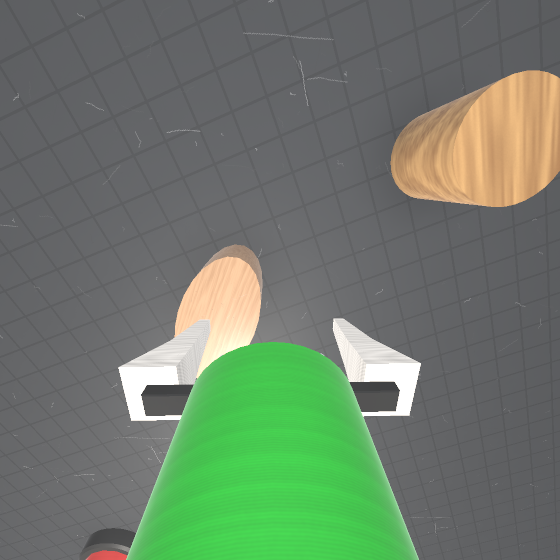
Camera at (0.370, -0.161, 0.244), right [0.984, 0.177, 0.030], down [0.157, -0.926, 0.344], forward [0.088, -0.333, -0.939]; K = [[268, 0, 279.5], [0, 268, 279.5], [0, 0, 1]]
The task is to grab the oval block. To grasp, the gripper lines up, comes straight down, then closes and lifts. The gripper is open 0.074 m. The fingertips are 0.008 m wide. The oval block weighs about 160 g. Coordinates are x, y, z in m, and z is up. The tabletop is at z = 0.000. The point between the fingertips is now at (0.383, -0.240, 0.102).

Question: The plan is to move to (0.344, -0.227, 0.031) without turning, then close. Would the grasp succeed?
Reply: No

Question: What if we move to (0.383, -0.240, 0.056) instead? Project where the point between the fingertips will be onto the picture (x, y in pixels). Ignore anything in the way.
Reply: (271, 294)

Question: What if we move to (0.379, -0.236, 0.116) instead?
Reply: (265, 328)
